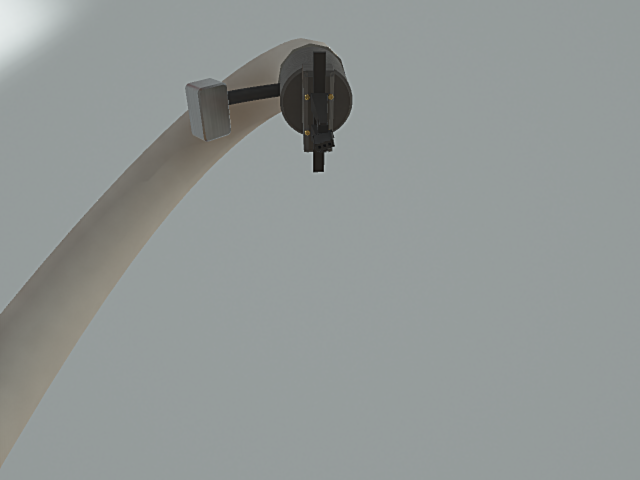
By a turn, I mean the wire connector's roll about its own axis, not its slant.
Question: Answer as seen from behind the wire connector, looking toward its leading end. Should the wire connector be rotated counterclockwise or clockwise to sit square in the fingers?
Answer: Counterclockwise

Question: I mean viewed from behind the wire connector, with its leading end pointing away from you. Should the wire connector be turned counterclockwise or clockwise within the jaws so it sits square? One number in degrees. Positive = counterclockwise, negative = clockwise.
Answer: 17.4
